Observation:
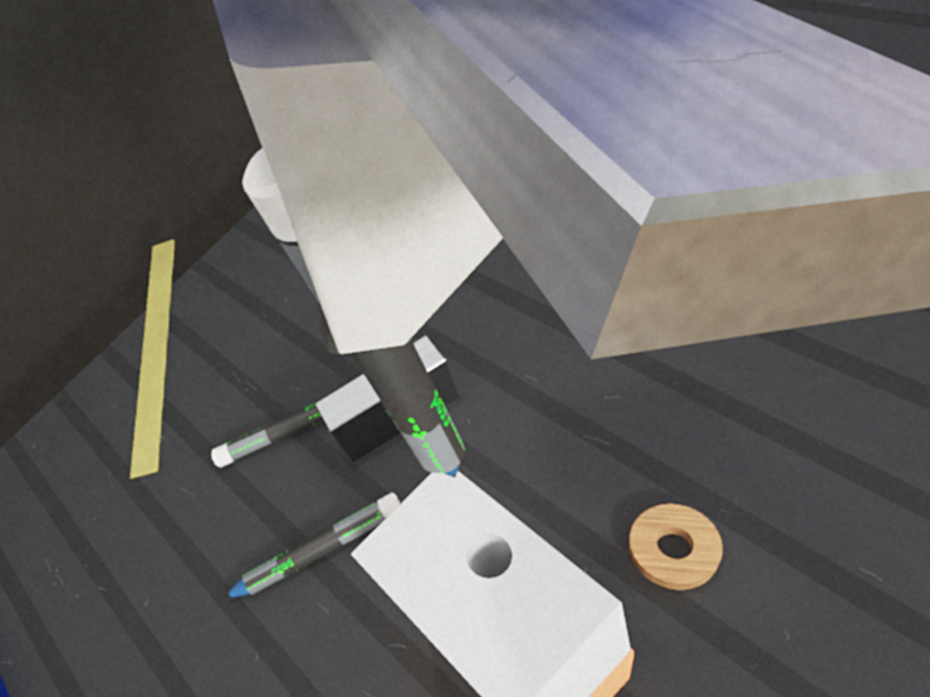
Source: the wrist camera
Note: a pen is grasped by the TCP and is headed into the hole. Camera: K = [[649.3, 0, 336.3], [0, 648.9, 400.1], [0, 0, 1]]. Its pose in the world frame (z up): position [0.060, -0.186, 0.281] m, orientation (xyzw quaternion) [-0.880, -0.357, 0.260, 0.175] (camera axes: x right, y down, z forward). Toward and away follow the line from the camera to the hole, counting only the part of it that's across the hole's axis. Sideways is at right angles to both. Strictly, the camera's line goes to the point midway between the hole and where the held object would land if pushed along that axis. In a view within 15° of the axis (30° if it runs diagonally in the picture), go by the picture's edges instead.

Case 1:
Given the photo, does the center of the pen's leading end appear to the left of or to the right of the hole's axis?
right

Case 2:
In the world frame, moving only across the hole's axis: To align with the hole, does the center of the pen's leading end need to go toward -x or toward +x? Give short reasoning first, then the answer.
Move to the right ≈ -2.5 mm, along [0.32, 0.95, 0.03]
Move away from the viewer ≈ -3.2 mm, along [-0.94, 0.32, -0.09]
x: -2.5 × 0.32 + -3.2 × -0.94 = 2.2 mm
So: +x

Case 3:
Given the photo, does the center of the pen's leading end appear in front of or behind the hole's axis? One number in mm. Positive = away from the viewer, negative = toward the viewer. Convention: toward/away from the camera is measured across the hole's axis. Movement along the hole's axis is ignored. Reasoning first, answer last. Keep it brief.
Leading end at (454, 475), hole at (489, 556)
Gap along the axis ≈ 43.6 mm
Pushed straight in, it lands at (491, 543)
Its miss has a component of 10.5 px away from the viewer
Scale that way ≈ 3.27 px/mm
Offset = 10.5 / 3.27 = 3.2 mm
So: 3.2

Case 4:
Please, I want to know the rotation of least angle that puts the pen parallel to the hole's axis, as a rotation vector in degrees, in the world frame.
[-1, -3, 0]

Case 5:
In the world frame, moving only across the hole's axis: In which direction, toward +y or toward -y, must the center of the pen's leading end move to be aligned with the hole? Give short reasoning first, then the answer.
Move to the right ≈ -2.5 mm, along [0.32, 0.95, 0.03]
Move away from the viewer ≈ -3.2 mm, along [-0.94, 0.32, -0.09]
y: -2.5 × 0.95 + -3.2 × 0.32 = -3.4 mm
So: -y

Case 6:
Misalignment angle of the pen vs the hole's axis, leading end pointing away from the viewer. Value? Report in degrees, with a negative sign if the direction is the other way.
3

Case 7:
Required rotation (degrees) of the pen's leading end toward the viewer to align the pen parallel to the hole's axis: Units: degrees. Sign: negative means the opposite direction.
3

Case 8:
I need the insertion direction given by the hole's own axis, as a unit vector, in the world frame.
[0.09, 0.00, -1.00]
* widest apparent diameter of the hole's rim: 46 px
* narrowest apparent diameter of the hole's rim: 44 px
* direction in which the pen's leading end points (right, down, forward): [0.37, 0.50, 0.78]
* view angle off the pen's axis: 27 degrees
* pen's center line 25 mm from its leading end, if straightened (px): (425, 423)
